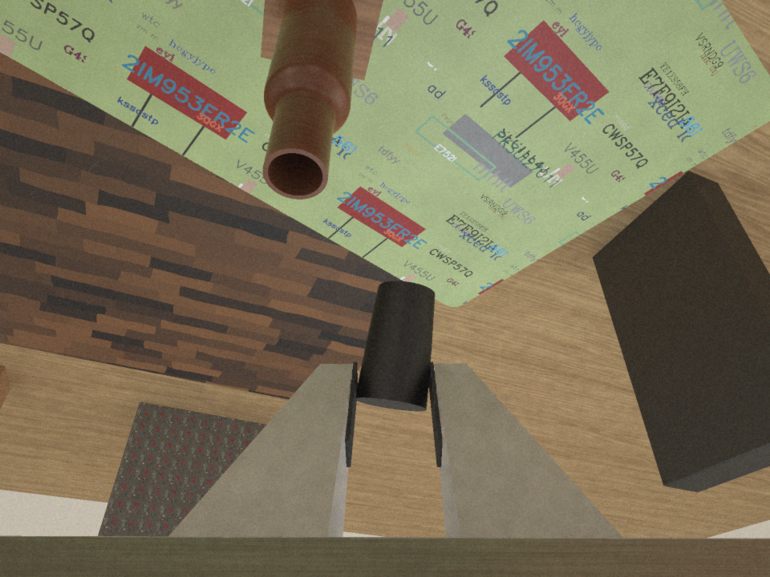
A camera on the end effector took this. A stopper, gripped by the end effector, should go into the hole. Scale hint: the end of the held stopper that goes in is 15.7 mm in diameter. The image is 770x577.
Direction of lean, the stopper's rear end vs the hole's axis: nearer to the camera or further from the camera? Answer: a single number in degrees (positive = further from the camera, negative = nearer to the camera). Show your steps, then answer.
If it were straight, the stopper would be seen about 52° from end-on
It's seen about 71° from end-on
Its rear end leans 71 - 52 = 19° further from the camera, so its tip points nearer to the camera
=> 19

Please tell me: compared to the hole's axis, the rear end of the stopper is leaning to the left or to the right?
left
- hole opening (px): (295, 175)
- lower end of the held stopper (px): (406, 291)
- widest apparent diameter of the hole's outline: 56 px
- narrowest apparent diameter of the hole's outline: 42 px
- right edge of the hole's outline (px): (322, 177)
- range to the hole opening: 16.5 cm
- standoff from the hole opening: 42.0 mm
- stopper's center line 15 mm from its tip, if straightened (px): (407, 342)
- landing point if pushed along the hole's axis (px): (403, 178)
